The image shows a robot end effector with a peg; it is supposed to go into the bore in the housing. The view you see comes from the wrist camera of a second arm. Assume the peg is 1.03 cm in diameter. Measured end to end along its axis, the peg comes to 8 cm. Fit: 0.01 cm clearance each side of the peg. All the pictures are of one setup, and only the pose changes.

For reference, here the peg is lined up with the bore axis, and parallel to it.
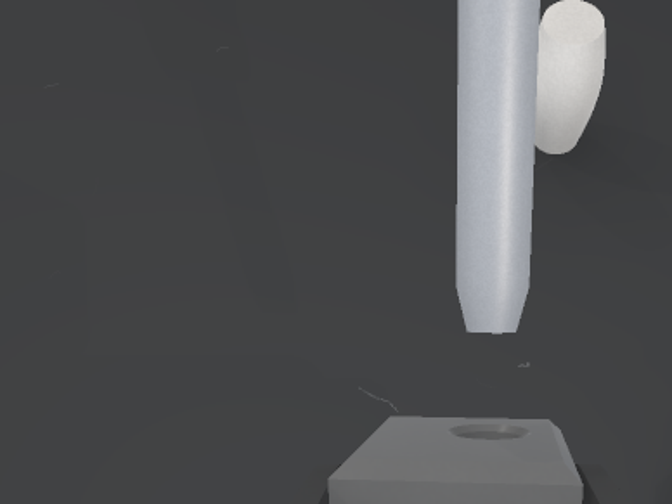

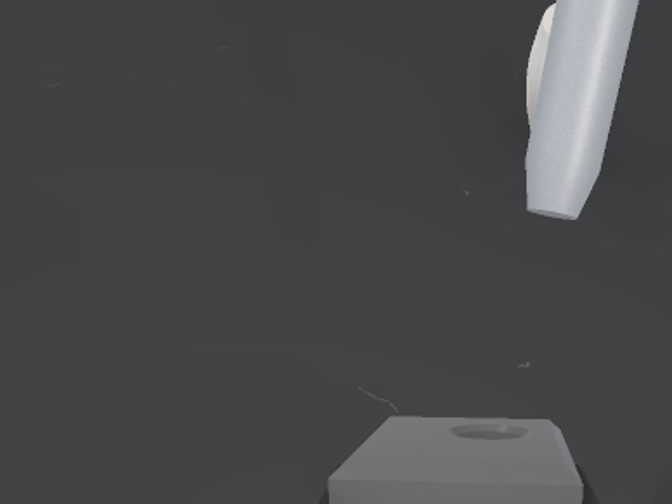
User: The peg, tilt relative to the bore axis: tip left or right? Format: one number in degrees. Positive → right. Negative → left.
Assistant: -10
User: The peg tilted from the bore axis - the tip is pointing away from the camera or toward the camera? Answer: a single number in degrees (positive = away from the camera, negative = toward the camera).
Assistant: 1
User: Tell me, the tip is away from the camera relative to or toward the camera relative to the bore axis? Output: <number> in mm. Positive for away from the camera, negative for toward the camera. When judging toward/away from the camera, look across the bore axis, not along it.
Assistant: 3.1
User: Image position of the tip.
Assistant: x=552, y=214
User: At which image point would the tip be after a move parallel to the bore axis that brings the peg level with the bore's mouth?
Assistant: x=542, y=428

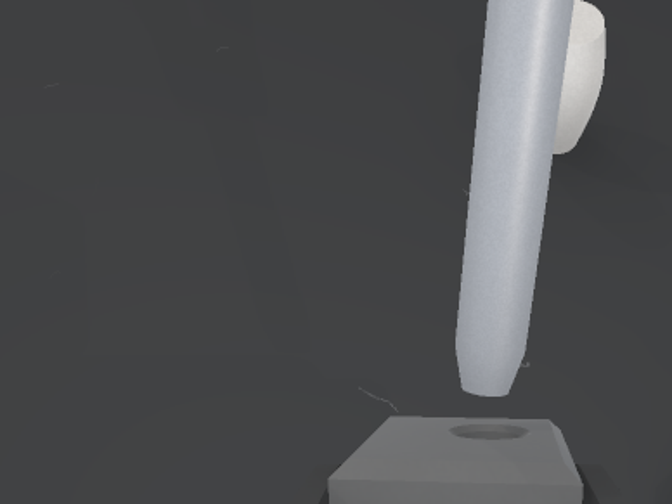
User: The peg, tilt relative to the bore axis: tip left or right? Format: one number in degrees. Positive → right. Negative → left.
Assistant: -5
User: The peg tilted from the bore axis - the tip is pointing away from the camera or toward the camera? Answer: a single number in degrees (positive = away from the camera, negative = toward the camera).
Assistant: 7
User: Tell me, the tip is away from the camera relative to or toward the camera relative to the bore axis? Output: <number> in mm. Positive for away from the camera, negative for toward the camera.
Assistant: 1.8
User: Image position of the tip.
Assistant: x=485, y=389
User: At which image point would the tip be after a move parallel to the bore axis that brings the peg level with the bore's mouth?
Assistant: x=484, y=429

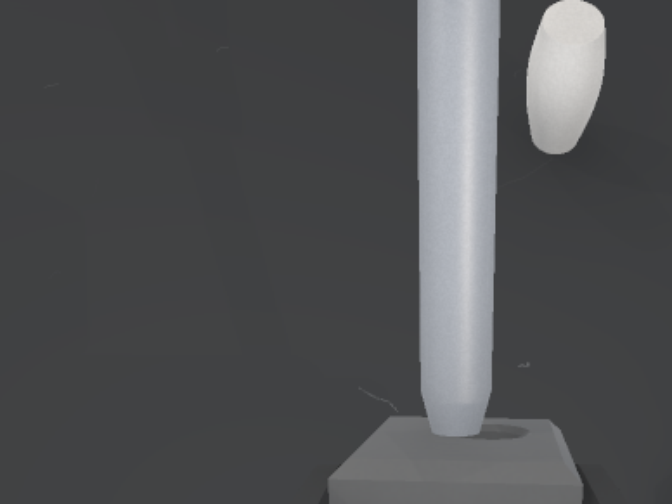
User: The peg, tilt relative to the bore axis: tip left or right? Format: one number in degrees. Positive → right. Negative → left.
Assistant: 0
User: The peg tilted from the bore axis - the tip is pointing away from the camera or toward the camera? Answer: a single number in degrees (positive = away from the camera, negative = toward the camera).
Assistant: 0
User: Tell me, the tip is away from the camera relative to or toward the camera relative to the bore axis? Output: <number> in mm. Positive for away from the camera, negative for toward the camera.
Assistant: -1.7
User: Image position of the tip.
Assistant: x=455, y=431
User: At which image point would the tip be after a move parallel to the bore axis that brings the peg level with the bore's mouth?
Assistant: x=455, y=433

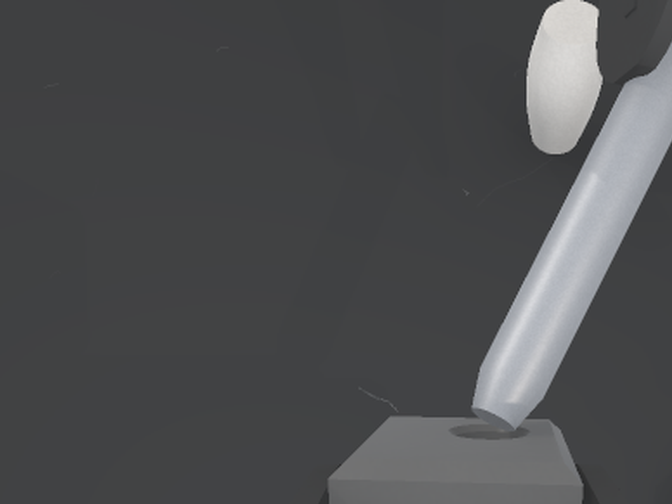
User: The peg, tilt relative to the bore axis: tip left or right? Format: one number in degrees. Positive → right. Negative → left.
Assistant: -25
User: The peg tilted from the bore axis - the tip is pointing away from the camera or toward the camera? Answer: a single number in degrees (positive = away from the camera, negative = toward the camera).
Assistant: -24
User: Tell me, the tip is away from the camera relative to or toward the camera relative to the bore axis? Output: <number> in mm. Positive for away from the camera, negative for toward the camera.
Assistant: -2.1
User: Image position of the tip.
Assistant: x=493, y=419
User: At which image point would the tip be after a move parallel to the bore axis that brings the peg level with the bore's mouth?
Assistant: x=492, y=434

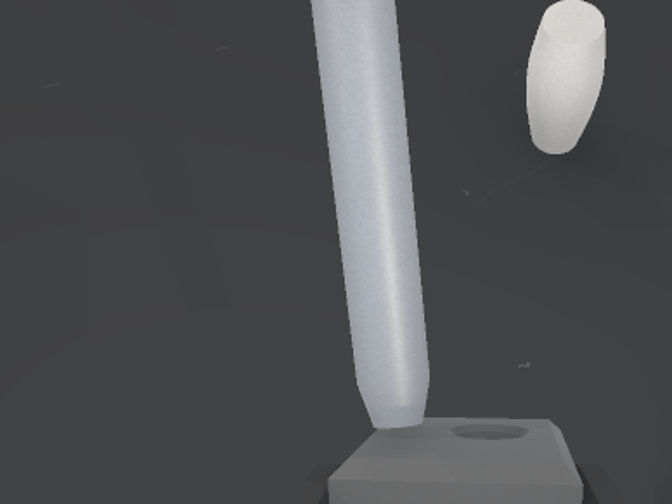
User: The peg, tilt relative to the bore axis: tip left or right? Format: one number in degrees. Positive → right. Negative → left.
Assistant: 5
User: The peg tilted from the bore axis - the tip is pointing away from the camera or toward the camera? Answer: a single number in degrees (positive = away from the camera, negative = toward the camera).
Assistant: -3
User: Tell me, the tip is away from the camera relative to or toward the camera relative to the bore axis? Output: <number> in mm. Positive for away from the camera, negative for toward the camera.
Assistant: -4.1
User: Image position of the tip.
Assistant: x=398, y=424
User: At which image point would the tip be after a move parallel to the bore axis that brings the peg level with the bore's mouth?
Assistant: x=398, y=436

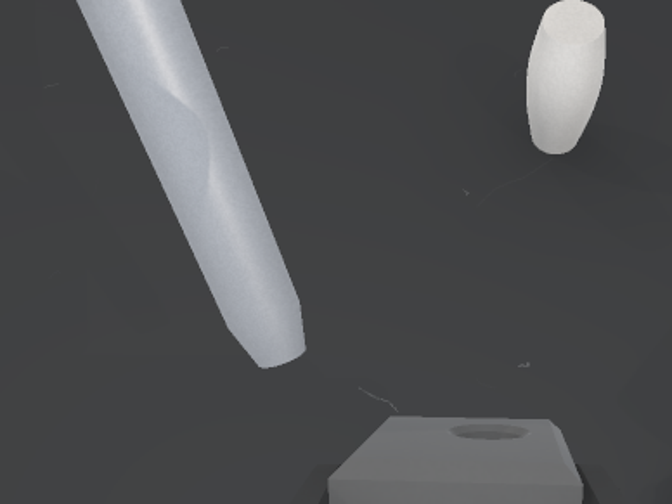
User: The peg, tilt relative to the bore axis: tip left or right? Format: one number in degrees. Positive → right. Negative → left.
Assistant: 17
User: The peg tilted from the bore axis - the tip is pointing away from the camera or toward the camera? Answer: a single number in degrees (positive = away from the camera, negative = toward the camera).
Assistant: 14
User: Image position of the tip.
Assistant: x=282, y=356
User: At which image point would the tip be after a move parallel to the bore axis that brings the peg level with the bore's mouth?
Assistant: x=287, y=433

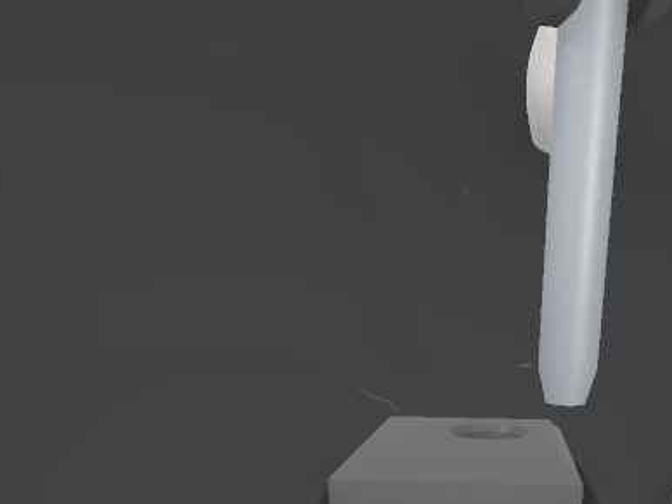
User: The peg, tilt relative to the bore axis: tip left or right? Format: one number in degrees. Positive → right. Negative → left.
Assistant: -1
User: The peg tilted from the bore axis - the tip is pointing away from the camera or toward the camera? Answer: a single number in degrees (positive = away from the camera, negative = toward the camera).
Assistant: 1
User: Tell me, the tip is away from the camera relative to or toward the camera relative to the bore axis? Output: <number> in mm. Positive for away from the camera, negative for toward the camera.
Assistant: 22.7
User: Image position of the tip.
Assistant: x=565, y=402
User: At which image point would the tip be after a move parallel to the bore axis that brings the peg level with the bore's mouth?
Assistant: x=564, y=410
